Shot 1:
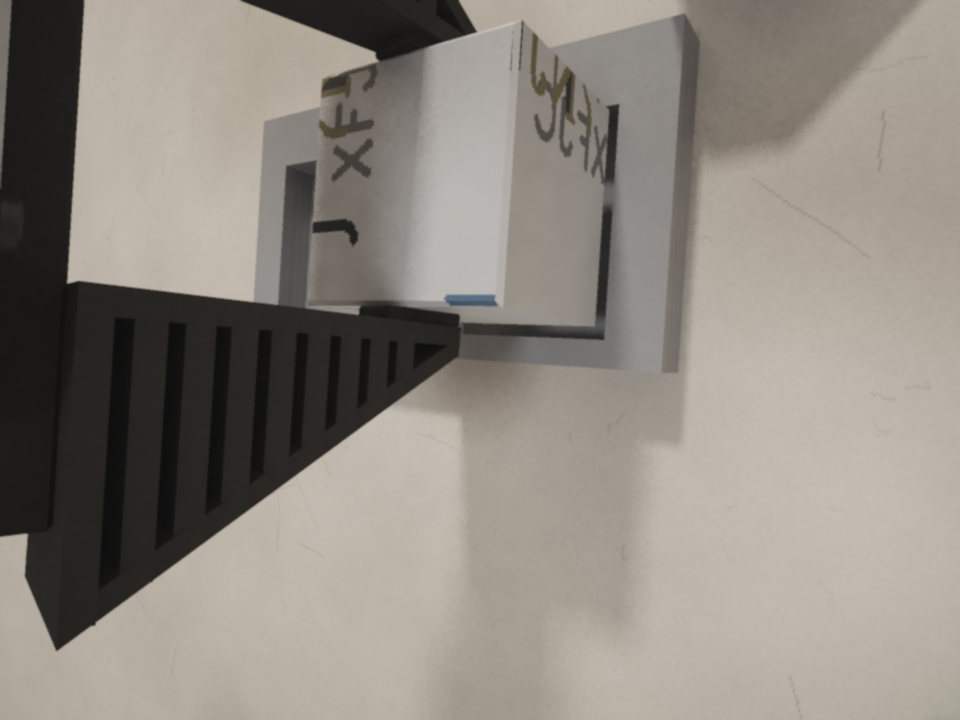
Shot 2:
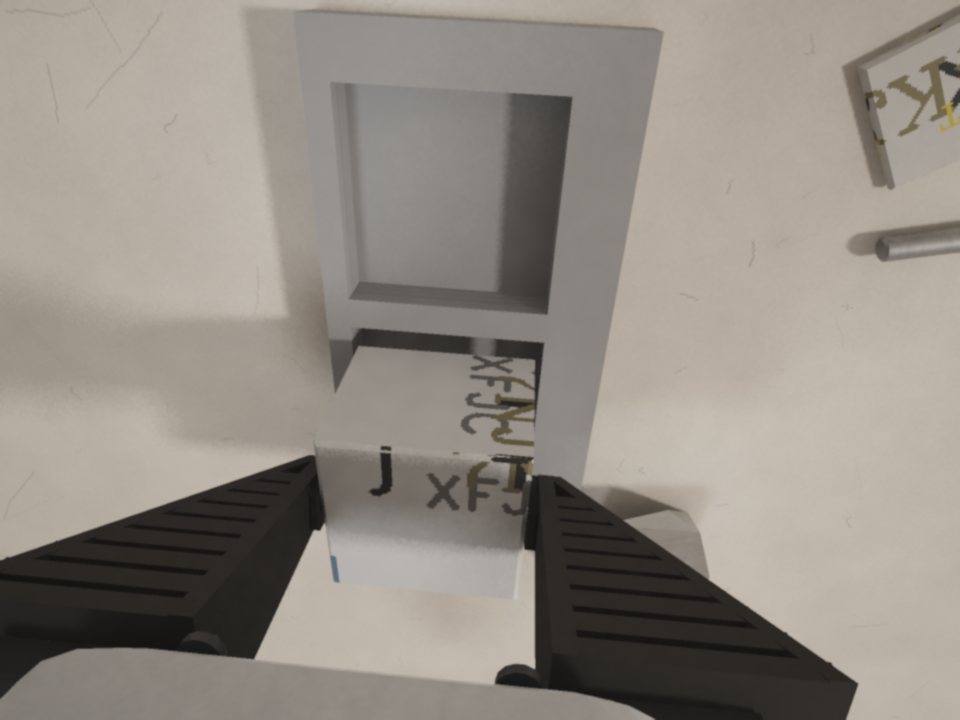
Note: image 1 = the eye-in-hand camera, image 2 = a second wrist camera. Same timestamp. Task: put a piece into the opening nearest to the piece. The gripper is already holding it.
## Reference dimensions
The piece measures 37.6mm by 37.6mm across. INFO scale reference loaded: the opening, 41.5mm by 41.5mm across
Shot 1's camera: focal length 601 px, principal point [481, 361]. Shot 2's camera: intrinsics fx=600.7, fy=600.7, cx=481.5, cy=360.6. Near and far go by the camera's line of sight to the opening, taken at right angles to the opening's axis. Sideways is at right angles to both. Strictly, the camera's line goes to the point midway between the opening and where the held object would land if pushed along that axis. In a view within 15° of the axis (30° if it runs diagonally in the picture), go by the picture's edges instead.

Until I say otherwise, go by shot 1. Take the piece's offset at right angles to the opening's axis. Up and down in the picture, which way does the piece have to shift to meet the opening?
Down
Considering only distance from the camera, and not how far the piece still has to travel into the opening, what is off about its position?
It is too close to the camera
